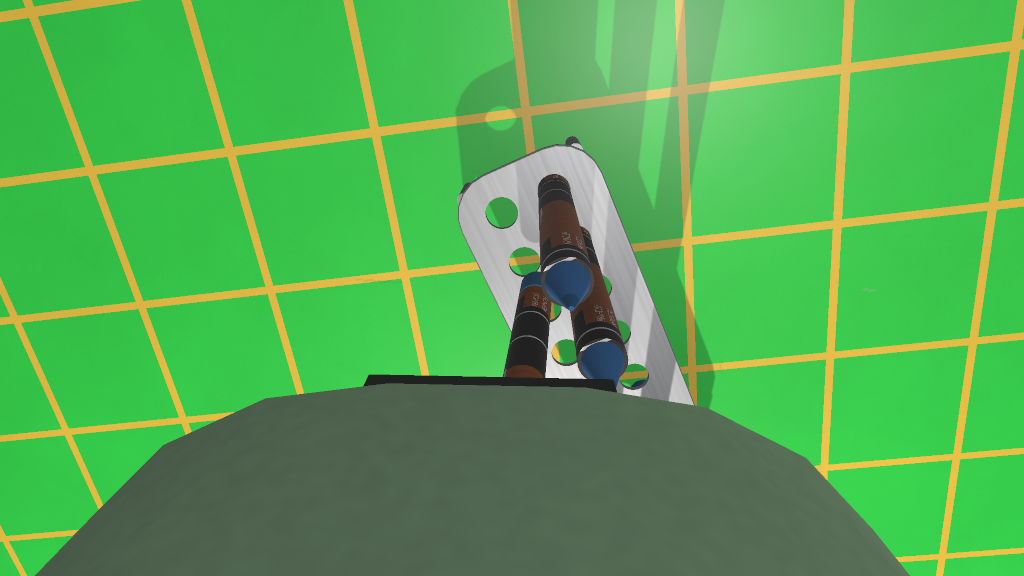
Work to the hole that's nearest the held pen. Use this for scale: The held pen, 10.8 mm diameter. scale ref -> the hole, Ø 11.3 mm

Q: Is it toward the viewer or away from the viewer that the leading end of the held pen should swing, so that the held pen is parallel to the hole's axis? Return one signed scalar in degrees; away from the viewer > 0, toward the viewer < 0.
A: 3.9

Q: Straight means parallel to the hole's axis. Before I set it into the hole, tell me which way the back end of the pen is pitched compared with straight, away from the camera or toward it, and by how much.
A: Away from the camera by 3.9°

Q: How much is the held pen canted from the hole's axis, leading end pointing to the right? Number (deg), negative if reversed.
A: 3.5

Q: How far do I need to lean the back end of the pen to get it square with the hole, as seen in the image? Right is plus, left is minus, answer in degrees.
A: 3.5°

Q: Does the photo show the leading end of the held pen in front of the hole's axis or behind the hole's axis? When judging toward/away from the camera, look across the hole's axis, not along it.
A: behind

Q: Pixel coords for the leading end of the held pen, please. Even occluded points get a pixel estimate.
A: (537, 284)

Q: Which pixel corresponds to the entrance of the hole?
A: (524, 262)

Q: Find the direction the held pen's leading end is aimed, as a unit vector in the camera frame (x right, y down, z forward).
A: [0.10, -0.42, 0.90]

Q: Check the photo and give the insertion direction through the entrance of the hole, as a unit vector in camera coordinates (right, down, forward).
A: [0.03, -0.35, 0.93]

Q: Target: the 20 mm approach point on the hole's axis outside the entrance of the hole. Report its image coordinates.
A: (523, 281)

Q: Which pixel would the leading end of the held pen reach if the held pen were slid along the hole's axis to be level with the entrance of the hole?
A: (536, 273)
